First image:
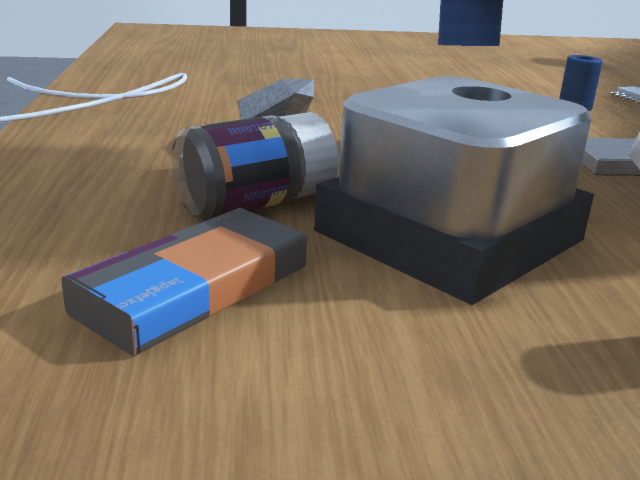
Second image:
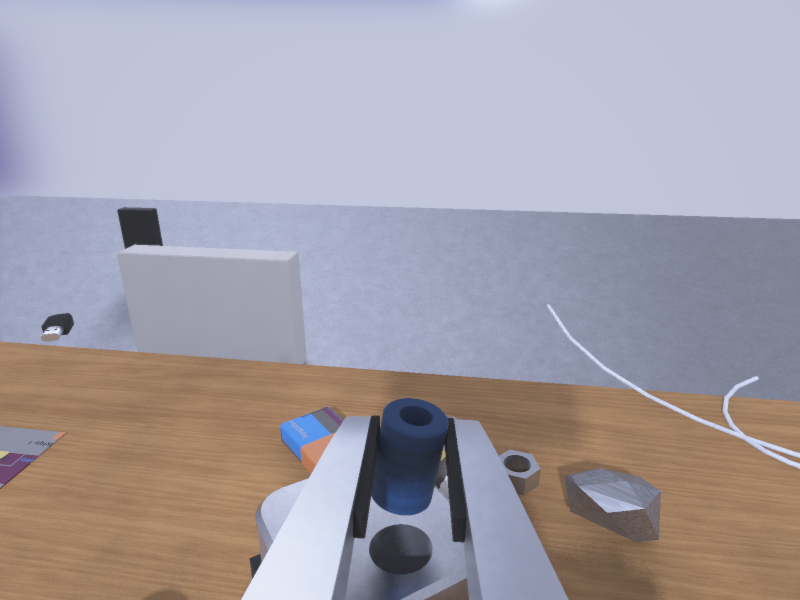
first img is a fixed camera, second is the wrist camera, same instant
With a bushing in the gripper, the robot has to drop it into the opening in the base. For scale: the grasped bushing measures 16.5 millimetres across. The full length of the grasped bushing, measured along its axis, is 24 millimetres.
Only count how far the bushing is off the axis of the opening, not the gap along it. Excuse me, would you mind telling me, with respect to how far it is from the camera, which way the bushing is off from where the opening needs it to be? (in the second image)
Too far from the camera

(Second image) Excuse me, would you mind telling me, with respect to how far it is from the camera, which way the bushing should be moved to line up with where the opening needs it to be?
Nearer the camera

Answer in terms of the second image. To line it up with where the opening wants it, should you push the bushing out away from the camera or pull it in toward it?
Pull in

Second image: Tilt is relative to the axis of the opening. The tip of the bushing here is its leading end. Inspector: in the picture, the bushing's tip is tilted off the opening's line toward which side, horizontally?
Left

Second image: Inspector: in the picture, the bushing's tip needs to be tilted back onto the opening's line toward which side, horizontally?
Right

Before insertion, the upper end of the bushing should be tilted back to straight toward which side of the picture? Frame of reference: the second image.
Left
